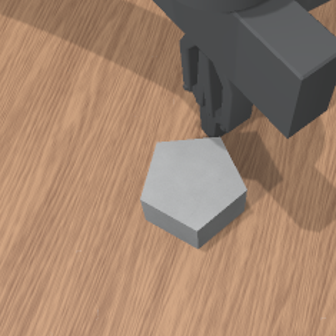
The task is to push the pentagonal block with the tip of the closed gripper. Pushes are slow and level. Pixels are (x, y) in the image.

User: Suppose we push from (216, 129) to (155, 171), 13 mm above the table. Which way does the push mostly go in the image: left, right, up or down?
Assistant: left

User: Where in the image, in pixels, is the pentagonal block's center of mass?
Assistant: (193, 190)

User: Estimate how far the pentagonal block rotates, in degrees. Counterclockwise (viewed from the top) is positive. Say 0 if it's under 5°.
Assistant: 27
